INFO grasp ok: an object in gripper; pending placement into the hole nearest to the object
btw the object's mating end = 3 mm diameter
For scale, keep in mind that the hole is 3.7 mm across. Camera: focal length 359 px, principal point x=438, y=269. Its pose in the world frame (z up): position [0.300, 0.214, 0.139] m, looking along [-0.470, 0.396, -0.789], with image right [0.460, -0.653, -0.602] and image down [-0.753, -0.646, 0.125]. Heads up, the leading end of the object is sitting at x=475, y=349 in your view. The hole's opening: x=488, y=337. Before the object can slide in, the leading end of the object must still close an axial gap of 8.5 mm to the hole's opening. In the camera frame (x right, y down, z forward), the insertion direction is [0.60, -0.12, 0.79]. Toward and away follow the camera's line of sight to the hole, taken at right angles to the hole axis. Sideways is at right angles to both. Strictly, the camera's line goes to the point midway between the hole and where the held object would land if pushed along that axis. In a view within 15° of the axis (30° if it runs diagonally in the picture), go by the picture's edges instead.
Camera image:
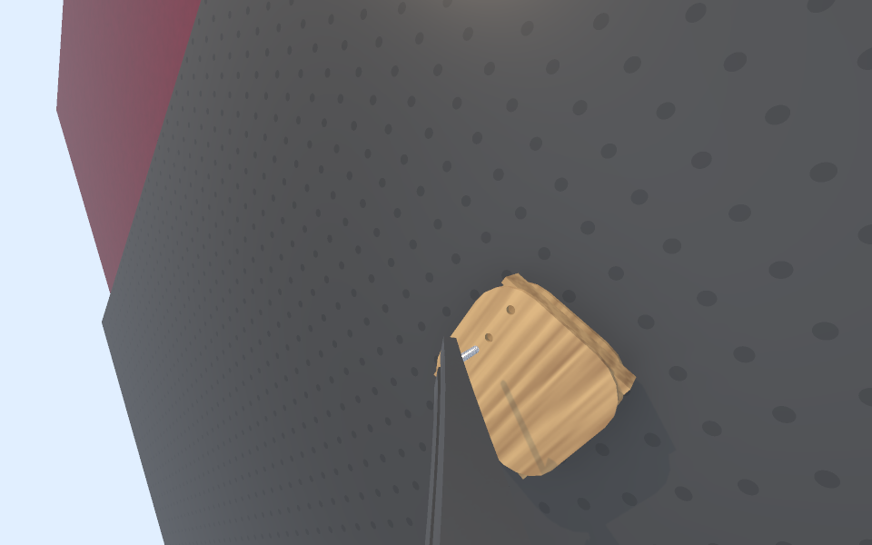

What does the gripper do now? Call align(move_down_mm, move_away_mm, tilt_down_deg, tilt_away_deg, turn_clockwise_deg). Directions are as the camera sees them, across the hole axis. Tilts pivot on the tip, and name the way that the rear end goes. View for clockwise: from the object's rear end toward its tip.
align(-1.4, -2.2, -1, 6, 0)
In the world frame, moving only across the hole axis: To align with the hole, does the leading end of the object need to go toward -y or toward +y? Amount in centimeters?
+y, 0.07 cm
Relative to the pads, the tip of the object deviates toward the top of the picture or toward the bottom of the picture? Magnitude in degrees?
Down, 4°
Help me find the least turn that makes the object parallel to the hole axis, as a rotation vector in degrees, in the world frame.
[-3, -6, 0]
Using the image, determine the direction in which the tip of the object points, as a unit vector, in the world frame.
[-0.10, 0.05, -0.99]
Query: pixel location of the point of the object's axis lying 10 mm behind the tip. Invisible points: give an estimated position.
x=464, y=356
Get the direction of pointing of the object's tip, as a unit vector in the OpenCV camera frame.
[0.52, -0.08, 0.85]
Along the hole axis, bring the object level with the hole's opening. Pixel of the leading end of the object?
x=486, y=343
